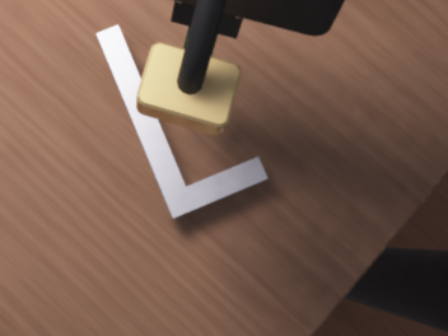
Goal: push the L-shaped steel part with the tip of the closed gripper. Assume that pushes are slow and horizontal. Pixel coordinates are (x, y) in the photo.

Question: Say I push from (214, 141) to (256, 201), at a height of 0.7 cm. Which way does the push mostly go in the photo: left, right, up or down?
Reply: down

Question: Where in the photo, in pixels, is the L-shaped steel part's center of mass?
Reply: (167, 138)

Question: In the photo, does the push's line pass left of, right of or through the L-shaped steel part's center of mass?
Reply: Right of it

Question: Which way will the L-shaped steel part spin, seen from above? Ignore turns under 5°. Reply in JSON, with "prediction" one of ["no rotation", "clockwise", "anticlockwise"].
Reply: {"prediction": "clockwise"}
